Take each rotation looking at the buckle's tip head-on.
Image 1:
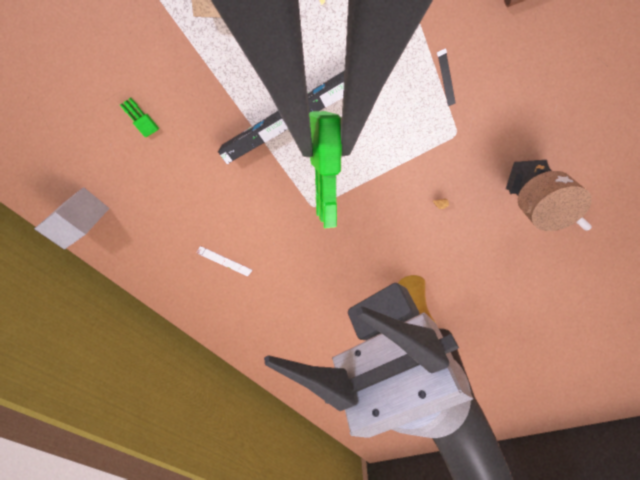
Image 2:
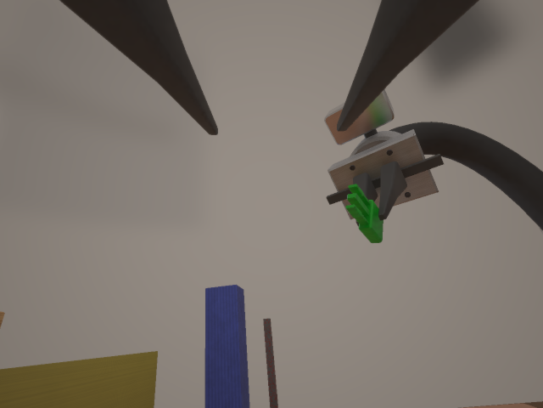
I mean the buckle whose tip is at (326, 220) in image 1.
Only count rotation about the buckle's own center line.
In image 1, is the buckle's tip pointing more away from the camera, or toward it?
Away
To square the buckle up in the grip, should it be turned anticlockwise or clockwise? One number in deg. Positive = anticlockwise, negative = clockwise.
13
